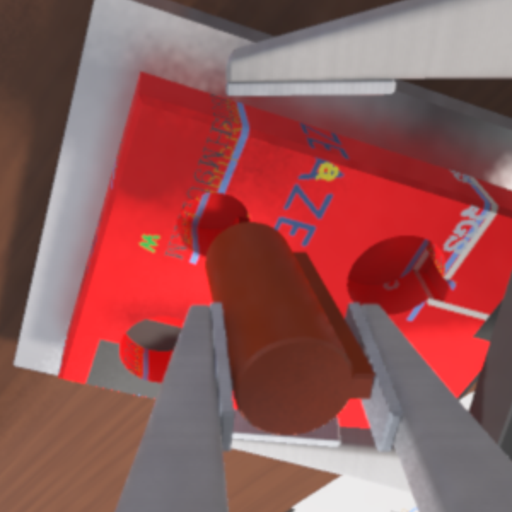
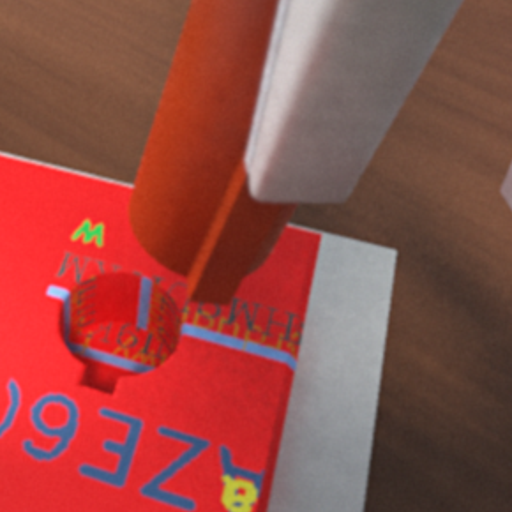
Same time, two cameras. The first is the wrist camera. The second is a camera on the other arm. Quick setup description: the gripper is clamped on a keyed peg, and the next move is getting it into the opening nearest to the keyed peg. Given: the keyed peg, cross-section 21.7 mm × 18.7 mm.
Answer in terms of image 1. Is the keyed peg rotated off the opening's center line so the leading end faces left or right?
Left
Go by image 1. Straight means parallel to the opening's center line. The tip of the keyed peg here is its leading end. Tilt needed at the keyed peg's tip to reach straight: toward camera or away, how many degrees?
Toward, 7.5°
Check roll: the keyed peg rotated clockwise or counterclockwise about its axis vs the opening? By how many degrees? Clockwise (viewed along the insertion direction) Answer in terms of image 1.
Counterclockwise, 17.3 degrees
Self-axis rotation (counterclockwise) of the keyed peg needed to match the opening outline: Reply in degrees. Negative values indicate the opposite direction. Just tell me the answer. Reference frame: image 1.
-17.3
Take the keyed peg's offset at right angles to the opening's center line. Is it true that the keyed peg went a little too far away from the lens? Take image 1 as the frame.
No
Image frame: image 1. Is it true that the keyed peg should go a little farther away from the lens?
Yes
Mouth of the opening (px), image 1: (214, 226)
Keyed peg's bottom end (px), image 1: (247, 261)
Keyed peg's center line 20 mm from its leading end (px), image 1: (264, 306)
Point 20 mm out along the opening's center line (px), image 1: (219, 268)
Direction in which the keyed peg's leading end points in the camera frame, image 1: [-0.04, -0.51, 0.86]
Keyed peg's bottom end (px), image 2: (200, 222)
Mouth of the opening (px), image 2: (120, 320)
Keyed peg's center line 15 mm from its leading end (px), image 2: (233, 144)
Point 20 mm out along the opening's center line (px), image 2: (126, 240)
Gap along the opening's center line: 30.4 mm
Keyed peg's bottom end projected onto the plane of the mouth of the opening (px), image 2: (178, 349)
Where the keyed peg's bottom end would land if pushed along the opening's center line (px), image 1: (235, 196)
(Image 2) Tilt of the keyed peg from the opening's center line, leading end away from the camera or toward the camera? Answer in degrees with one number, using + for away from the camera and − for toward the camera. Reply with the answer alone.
1.2
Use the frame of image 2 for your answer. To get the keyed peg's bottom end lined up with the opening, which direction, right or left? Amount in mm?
Left, 9.3 mm
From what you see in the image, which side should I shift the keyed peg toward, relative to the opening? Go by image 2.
The left
